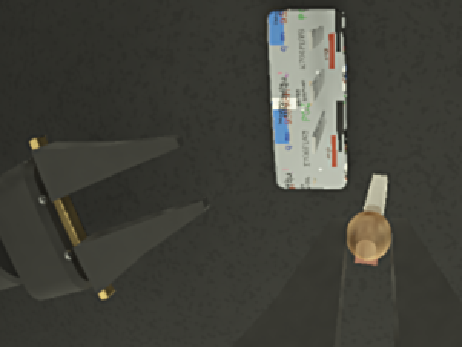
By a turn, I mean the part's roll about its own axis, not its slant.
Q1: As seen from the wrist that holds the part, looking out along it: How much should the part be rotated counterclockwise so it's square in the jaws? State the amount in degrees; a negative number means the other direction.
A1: 4
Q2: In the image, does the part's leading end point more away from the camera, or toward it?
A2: Away
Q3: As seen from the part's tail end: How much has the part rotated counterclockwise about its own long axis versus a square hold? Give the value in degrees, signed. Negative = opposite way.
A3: -4
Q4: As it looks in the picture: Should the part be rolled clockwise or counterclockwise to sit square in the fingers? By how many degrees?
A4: 4 deg counterclockwise
